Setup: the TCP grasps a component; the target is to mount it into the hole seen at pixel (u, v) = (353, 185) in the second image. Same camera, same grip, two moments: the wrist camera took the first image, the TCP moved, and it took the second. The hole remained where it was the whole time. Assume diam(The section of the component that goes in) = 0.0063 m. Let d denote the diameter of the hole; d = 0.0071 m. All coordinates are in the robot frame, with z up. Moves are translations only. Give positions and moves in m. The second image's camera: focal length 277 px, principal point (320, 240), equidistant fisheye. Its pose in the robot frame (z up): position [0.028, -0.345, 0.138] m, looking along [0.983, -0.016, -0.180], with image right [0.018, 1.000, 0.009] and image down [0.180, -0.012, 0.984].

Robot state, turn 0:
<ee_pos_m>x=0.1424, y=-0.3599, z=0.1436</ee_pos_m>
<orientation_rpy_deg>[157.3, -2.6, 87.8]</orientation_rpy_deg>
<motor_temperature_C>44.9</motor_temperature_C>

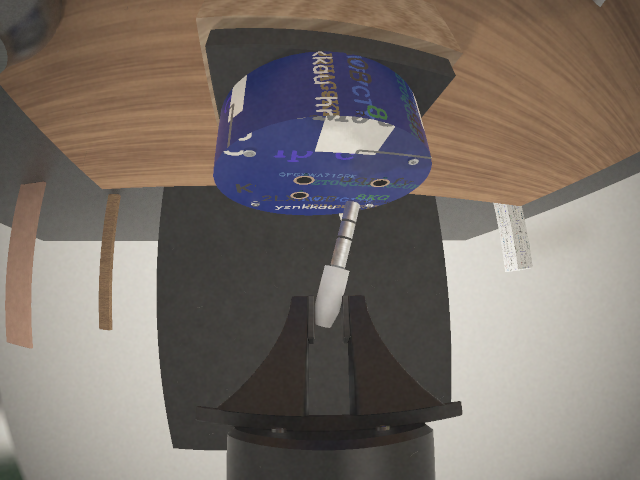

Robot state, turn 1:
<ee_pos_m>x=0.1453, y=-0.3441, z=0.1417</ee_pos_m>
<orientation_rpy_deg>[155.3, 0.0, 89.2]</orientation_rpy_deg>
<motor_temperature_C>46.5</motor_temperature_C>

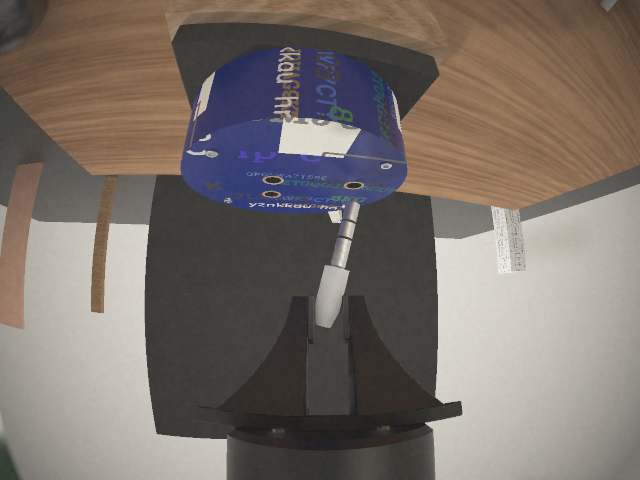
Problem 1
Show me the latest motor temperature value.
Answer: 46.5 C
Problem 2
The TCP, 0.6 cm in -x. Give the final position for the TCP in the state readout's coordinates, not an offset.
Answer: x=0.1393, y=-0.3441, z=0.1417
